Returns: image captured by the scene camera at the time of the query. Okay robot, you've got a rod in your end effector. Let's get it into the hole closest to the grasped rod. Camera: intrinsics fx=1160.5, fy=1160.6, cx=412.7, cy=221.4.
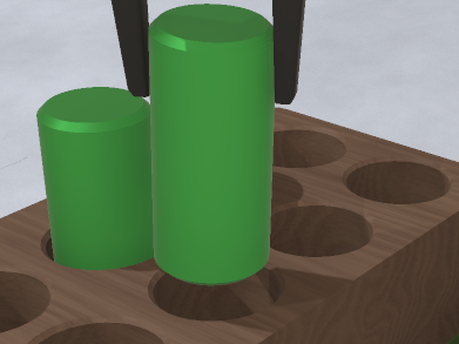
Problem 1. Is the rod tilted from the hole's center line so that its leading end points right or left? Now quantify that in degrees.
Left, 3 degrees
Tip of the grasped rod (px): (212, 258)

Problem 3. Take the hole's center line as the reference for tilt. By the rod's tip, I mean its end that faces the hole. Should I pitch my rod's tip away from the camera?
No.

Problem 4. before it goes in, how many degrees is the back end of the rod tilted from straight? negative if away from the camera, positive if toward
+3°

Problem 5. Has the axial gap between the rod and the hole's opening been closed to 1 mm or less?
No
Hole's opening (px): (217, 284)
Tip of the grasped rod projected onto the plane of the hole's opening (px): (213, 286)
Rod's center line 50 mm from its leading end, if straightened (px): (203, 83)
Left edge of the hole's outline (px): (152, 288)
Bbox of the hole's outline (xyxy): [153, 254, 280, 318]
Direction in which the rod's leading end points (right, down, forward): [-0.09, 0.87, 0.49]
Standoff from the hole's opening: 8.8 mm
